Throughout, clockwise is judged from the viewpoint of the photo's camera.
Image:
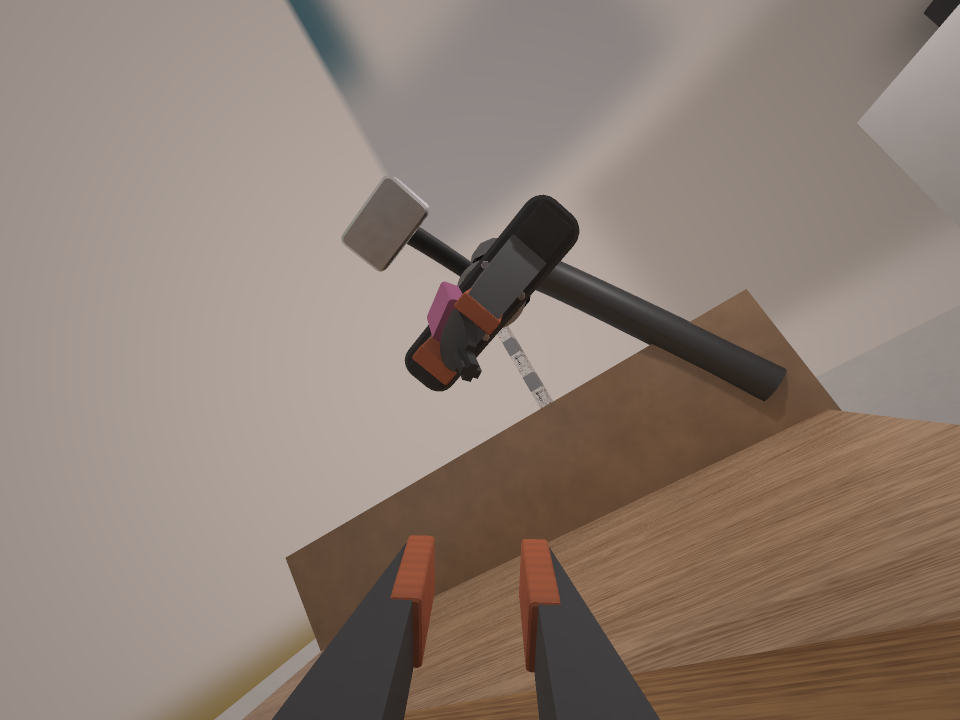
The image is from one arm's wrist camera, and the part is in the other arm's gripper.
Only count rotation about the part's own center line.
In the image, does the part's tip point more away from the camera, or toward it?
toward
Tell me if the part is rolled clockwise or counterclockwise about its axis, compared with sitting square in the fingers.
counterclockwise
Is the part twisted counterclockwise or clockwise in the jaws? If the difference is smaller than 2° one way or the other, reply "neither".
counterclockwise
